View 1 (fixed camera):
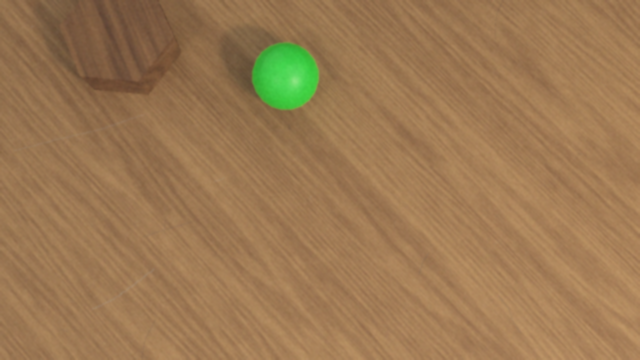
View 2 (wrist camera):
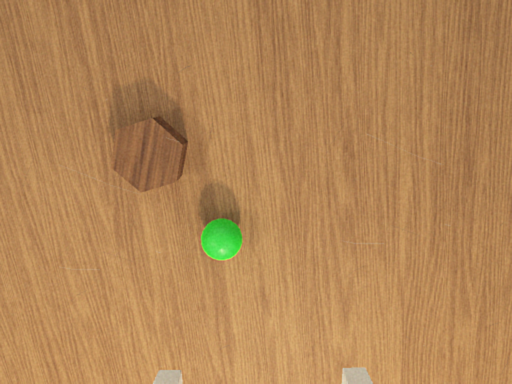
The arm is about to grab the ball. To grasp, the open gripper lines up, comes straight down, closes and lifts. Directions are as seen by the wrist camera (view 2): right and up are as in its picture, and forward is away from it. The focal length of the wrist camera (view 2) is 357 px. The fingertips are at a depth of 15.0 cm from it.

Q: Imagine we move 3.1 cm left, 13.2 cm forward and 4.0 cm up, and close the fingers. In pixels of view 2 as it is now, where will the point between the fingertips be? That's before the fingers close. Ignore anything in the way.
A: (219, 242)

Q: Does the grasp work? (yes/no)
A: yes

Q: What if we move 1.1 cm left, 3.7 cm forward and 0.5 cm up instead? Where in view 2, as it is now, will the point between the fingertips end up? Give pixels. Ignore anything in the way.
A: (240, 334)
